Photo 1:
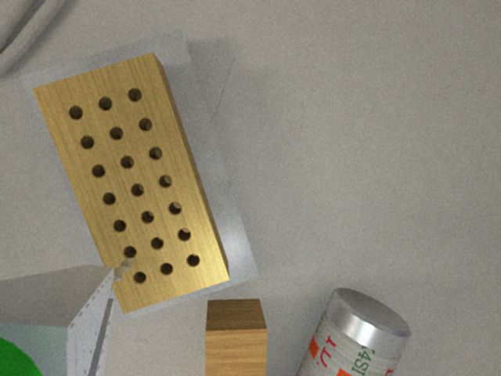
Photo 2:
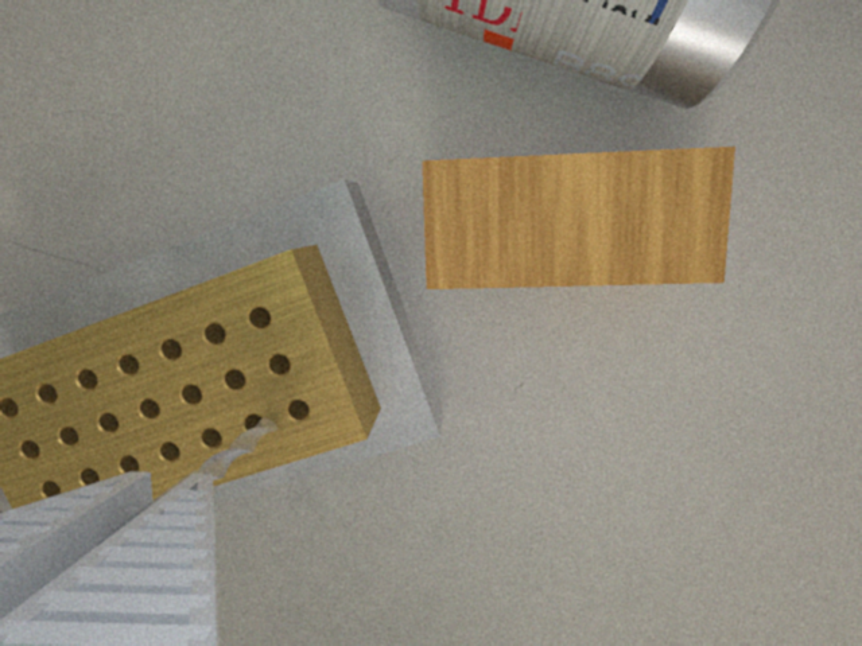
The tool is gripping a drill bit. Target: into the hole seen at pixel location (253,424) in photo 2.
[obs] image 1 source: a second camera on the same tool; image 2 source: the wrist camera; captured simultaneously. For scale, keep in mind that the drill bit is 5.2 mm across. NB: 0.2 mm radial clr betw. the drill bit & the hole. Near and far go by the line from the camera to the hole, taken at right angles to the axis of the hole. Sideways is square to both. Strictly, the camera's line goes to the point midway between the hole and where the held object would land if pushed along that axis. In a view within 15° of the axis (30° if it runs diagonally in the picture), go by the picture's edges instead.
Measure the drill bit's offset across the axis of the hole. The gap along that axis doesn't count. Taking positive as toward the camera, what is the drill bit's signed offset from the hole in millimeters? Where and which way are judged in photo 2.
+3.5 mm
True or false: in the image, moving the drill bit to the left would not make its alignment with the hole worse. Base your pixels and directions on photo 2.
True
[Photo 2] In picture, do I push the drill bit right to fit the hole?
No
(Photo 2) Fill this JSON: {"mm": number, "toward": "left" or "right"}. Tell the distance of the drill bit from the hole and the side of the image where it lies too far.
{"mm": 2.9, "toward": "right"}
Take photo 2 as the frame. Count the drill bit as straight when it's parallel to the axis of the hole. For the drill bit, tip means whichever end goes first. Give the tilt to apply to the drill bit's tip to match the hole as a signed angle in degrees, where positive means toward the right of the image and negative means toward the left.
-4°
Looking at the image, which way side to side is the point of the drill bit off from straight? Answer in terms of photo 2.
Right
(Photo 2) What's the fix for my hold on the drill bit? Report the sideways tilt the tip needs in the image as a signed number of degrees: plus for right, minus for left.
-4°
